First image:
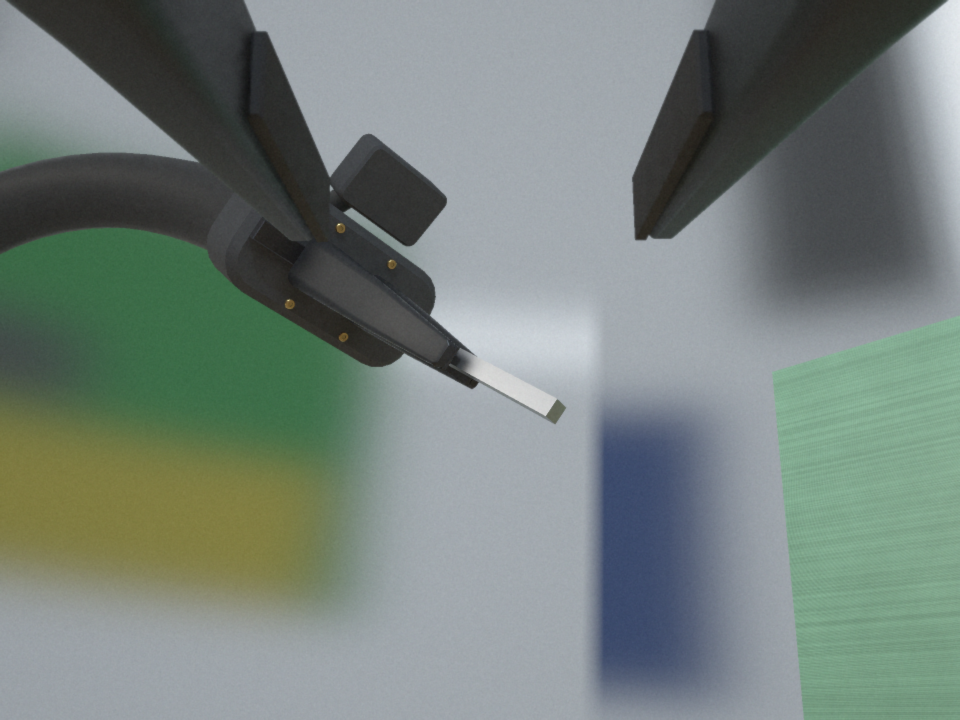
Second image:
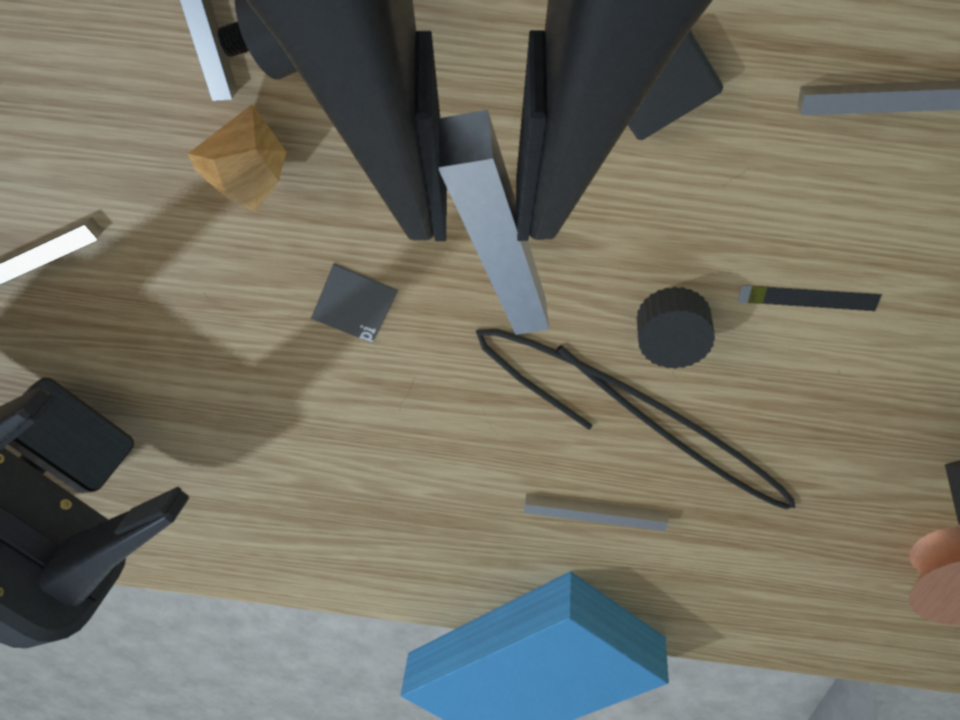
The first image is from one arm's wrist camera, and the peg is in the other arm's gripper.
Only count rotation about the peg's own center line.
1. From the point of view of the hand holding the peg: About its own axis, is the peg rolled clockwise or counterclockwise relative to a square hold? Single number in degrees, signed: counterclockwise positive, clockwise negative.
5
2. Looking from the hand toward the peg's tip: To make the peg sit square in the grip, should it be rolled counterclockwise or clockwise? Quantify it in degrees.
5° clockwise
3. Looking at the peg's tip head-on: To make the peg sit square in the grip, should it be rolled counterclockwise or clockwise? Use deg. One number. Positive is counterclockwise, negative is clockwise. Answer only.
5
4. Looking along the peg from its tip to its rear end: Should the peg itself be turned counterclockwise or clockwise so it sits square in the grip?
counterclockwise
